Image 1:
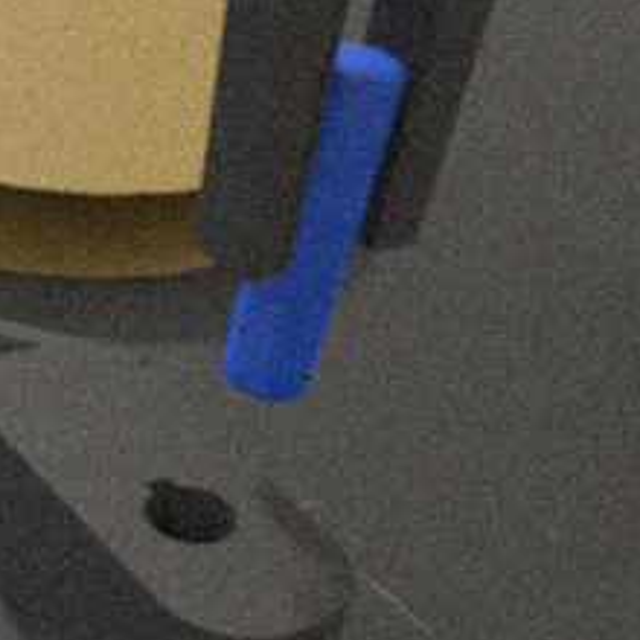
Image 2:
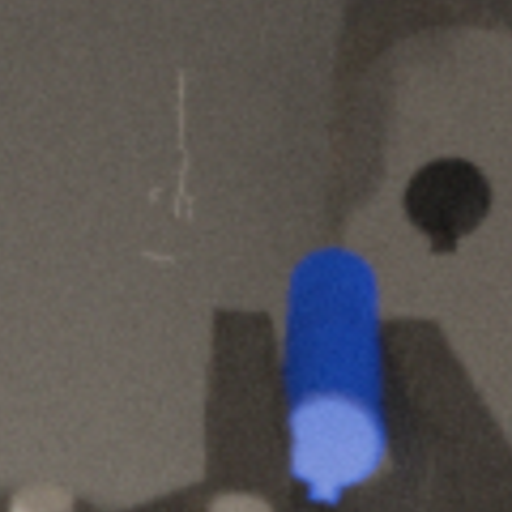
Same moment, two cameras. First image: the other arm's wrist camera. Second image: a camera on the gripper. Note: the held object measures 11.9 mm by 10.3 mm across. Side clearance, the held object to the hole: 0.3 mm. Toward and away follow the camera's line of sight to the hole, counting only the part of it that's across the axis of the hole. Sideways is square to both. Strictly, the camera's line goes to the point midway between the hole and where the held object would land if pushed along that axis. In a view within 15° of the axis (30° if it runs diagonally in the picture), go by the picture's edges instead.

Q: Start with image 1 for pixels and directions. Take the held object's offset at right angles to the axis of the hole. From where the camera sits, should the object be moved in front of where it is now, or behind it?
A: in front
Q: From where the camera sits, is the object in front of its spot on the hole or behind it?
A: behind
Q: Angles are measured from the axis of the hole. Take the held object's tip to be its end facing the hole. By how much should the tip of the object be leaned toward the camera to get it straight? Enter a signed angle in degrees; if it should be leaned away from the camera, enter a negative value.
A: -6.8°
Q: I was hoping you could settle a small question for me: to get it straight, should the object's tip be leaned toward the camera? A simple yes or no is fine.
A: No
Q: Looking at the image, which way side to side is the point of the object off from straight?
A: Left
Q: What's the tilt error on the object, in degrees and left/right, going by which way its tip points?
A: 3.2° left
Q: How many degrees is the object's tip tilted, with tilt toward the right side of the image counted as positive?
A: -3.2°
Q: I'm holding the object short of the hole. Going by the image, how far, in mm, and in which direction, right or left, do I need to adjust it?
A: 4.9 mm, left
